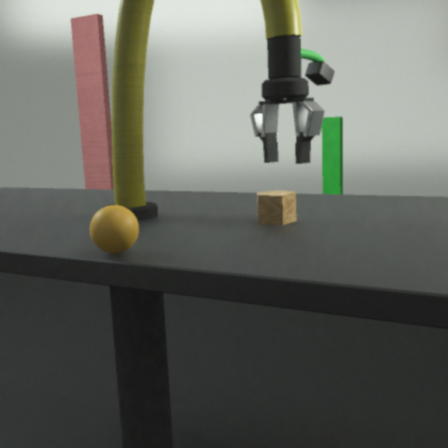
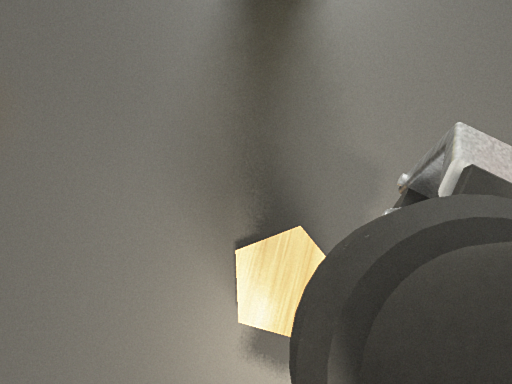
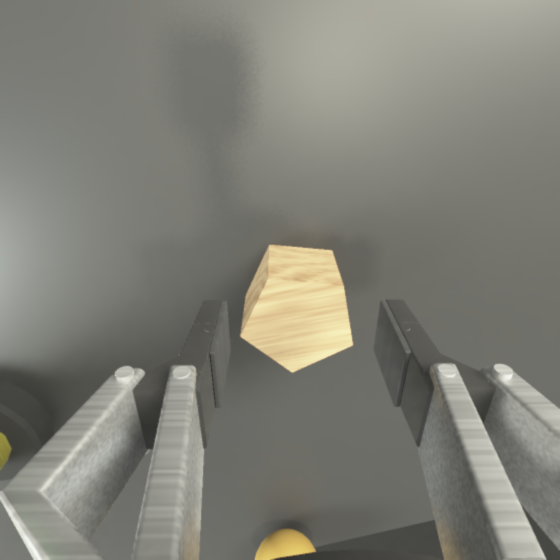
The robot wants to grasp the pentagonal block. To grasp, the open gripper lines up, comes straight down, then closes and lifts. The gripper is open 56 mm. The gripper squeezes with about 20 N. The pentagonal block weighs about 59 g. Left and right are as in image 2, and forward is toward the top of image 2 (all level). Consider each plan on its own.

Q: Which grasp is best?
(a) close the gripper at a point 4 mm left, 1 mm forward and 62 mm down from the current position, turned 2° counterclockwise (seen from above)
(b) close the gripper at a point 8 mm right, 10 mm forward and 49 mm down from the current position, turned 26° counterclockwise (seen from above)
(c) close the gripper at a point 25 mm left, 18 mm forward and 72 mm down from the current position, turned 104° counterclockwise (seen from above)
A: (a)

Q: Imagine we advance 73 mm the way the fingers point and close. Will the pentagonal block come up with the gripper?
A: Yes.

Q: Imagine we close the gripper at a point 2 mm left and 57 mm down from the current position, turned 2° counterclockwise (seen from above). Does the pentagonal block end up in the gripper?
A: Yes.

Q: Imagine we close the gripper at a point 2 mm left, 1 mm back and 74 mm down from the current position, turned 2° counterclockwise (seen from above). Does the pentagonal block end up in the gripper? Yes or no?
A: Yes

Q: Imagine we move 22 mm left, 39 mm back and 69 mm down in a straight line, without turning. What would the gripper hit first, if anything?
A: The pentagonal block

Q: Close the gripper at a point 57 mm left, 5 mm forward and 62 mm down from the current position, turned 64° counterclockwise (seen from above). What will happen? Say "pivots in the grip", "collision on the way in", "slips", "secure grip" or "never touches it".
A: collision on the way in

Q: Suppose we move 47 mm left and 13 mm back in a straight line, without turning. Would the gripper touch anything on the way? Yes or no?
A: No

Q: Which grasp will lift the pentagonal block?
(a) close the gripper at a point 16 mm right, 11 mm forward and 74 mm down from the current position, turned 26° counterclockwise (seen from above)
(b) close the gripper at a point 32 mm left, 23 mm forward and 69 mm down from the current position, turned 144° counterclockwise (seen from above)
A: (b)

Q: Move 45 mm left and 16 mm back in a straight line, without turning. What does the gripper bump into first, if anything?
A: Nothing
